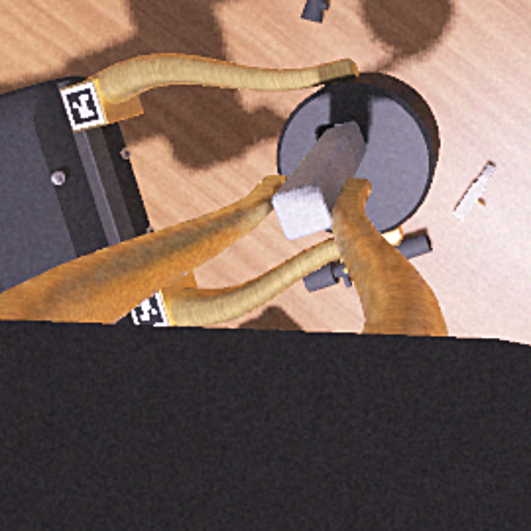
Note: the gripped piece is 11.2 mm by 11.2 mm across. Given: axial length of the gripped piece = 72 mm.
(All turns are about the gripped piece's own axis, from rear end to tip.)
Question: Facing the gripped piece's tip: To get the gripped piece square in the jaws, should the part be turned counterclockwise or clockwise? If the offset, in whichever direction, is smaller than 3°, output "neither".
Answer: Counterclockwise

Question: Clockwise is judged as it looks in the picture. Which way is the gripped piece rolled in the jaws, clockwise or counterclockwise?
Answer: Counterclockwise

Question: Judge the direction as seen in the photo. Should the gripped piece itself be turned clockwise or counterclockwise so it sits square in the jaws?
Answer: Clockwise
